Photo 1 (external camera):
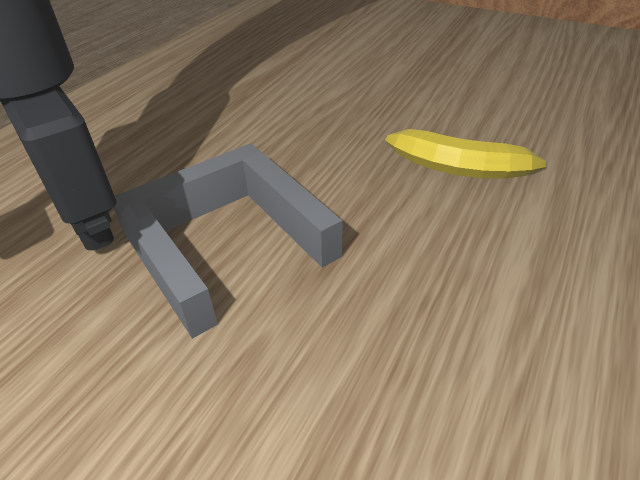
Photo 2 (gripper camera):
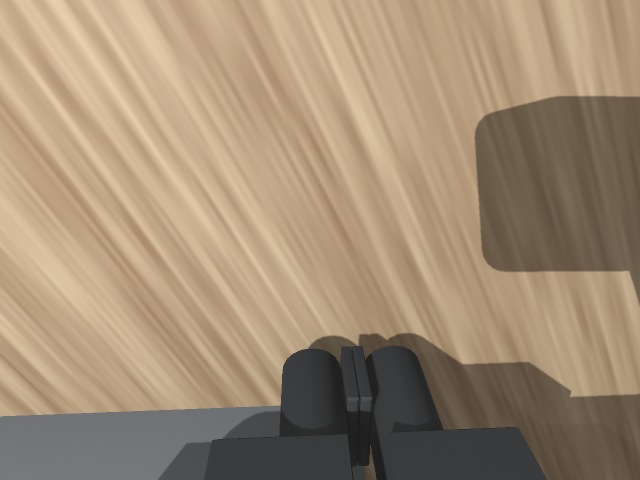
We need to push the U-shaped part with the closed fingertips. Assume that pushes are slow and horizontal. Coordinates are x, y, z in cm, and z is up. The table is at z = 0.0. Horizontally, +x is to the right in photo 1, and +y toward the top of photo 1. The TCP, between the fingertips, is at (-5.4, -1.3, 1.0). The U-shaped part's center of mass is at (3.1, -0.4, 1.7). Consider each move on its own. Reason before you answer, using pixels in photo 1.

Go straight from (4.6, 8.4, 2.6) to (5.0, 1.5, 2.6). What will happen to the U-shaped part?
Center of mass: (217, 217)
Path: (249, 138) to (246, 189)
Looking along the push, its line passes 2.1 cm left of the center of mass.
Pushing on the left turns it clockwise.
Answer: It slides, and turns clockwise by about 20° (seen from above).

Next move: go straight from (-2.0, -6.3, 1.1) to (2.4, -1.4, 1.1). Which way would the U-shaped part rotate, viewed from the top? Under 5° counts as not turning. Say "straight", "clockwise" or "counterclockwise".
Center of mass: (217, 217)
Path: (123, 288) to (206, 233)
Looking along the push, its line passes 0.1 cm right of the center of mass.
That leaves almost no lever to turn it.
Answer: straight

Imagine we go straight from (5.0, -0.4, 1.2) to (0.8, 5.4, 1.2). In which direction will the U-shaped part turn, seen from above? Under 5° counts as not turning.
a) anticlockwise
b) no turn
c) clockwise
Center of mass: (217, 217)
Path: (245, 221) to (201, 174)
Looking along the push, its line passes 1.6 cm right of the center of mass.
Pushing on the right turns it counterclockwise.
Answer: a

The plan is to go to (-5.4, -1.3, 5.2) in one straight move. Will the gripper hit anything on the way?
Path of the gripper's tip: (95, 235) to (73, 187)
Height above the table: 1.0 cm to 5.2 cm
Nothing is in the way.
Answer: No

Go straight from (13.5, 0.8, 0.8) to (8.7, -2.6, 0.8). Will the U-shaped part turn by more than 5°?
Center of mass: (217, 217)
Path: (364, 213) to (296, 246)
Looking along the push, its line passes 5.0 cm left of the center of mass.
Pushing on the left turns it clockwise.
Answer: Yes

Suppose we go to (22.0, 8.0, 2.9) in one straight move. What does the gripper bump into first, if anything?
Path of the gripper's tip: (95, 235) to (466, 133)
Height above the table: 1.0 cm to 2.9 cm
After 0.9 cm, a finger hits the U-shaped part at (122, 216).
Answer: The U-shaped part

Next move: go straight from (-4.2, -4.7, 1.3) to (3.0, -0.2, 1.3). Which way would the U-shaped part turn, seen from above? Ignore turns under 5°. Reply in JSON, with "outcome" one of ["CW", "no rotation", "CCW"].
Center of mass: (217, 217)
Path: (94, 267) to (218, 220)
Looking along the push, its line passes 0.2 cm left of the center of mass.
That leaves almost no lever to turn it.
Answer: {"outcome": "no rotation"}

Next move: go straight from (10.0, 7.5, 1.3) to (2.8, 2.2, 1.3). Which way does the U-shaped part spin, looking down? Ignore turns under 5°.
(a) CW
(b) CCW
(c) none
Center of mass: (217, 217)
Path: (317, 156) to (219, 198)
Looking along the push, its line passes 2.4 cm right of the center of mass.
Pushing on the right turns it counterclockwise.
Answer: b
